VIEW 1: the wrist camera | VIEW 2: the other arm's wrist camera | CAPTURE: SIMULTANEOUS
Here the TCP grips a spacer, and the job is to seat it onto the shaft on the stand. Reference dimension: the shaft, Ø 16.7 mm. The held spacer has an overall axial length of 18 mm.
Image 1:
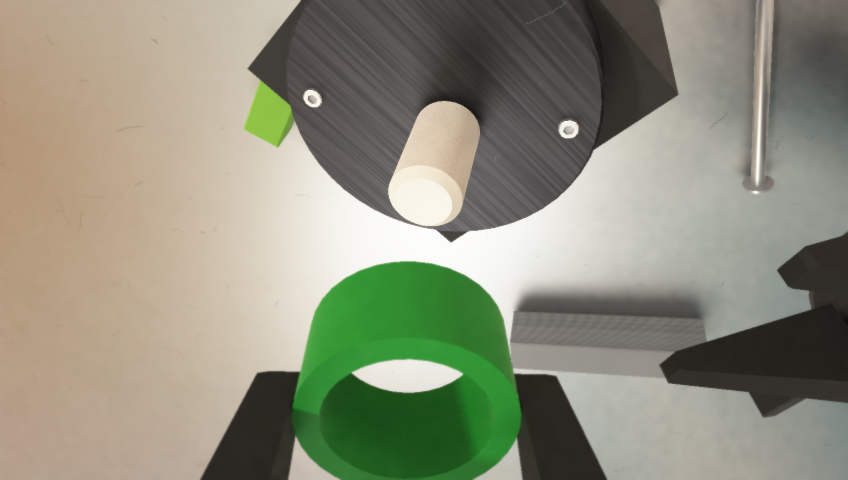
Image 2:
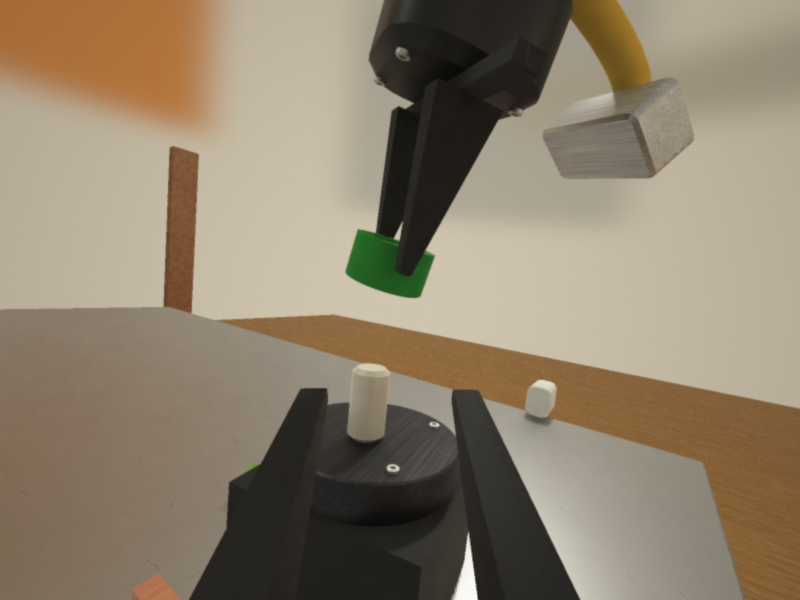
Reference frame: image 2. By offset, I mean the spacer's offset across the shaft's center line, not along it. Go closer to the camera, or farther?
Farther.
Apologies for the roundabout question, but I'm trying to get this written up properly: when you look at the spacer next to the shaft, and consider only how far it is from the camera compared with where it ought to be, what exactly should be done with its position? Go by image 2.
Move it farther from the camera
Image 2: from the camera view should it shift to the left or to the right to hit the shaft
to the left
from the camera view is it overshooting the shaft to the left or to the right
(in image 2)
to the right
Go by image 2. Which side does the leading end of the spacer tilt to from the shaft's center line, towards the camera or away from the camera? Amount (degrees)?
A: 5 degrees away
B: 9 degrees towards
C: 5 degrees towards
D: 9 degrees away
D
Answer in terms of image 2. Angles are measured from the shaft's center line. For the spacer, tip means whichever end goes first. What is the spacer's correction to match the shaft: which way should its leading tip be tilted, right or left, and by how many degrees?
Right, 12 degrees
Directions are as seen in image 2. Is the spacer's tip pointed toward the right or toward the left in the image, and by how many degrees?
Toward the left, 12°
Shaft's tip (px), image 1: (423, 202)
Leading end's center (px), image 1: (408, 339)
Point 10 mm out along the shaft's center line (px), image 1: (413, 232)
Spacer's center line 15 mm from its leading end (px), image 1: (407, 407)
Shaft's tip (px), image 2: (371, 367)
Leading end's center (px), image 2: (383, 283)
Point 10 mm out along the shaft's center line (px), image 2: (373, 345)
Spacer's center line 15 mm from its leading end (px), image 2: (394, 249)
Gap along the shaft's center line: 37.6 mm
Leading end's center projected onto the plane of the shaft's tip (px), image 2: (375, 370)
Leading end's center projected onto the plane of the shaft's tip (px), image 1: (446, 205)
